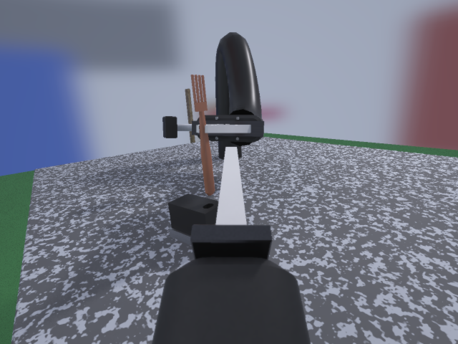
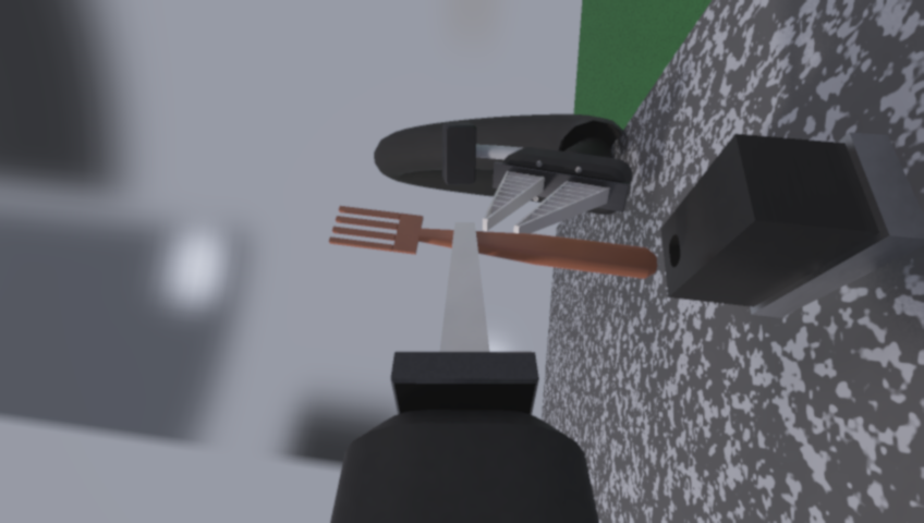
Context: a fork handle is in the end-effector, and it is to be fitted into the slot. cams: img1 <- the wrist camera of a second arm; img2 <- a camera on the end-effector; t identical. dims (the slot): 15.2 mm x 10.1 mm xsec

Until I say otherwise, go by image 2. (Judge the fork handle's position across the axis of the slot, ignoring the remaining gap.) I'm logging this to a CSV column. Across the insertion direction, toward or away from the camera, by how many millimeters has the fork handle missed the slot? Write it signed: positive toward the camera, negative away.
8.0

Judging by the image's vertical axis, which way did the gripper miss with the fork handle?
Down

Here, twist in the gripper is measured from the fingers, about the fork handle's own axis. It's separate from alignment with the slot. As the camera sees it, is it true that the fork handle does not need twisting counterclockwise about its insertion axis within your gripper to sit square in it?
No
